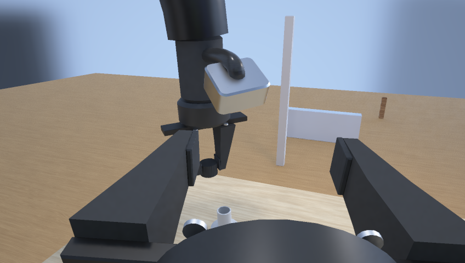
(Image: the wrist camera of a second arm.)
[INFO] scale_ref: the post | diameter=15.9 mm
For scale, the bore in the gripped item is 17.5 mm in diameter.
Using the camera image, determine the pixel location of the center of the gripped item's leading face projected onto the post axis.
(222, 190)
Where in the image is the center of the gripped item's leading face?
(208, 173)
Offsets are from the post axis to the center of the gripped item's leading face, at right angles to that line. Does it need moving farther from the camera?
No.
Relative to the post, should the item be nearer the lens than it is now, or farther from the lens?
Nearer
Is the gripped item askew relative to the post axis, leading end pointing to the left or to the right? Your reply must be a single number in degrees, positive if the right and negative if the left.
0
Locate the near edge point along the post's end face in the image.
(224, 214)
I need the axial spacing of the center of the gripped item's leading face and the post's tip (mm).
26.1 mm
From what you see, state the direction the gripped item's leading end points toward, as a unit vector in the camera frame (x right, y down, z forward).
[0.03, 0.92, 0.39]
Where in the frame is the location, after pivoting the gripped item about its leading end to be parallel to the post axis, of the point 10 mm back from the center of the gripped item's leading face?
(208, 165)
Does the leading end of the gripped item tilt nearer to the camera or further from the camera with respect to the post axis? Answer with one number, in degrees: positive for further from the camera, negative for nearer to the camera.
0
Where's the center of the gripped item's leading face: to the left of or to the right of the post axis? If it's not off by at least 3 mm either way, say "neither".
Left
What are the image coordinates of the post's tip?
(223, 210)
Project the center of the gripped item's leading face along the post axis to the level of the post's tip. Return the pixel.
(210, 191)
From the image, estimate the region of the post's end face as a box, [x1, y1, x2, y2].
[216, 205, 231, 214]
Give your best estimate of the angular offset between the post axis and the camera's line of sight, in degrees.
53 deg
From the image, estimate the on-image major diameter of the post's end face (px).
14 px
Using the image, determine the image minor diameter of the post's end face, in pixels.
9 px
